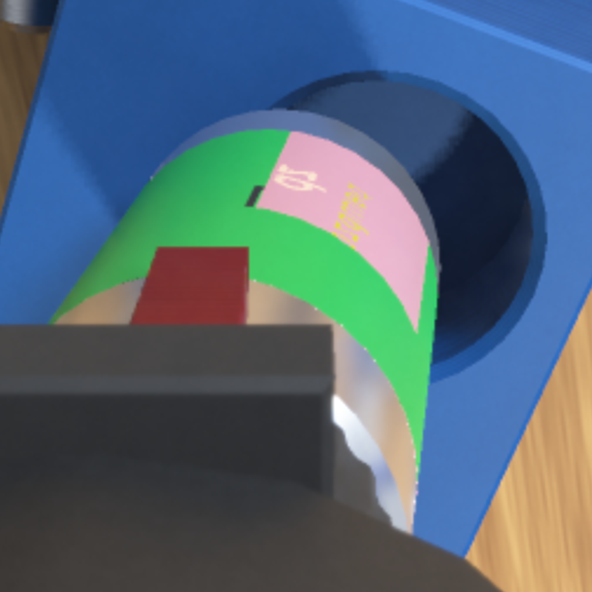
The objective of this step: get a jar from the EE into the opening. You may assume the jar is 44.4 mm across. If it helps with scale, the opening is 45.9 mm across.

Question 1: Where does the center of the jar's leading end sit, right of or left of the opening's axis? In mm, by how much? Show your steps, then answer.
Leading end at (284, 261), opening at (376, 238)
Gap along the axis ≈ 10.9 mm
Pushed straight in, it lands at (292, 234)
Its miss has a component of 82.4 px left
Scale that way ≈ 6.75 px/mm
Offset = 82.4 / 6.75 = 12.2 mm
So: Left, 12.2 mm

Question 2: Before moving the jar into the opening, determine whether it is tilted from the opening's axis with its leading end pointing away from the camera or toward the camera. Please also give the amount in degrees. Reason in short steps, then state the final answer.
If it were straight, the jar would be seen about 22° from end-on
It's seen about 19° from end-on
Its tail end leans 22 - 19 = 3° toward the camera, so its leading end points away from the camera
So: Away, 3 degrees
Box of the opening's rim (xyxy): [223, 84, 533, 379]
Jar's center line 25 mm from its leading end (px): (262, 320)
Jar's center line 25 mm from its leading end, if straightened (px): (264, 329)
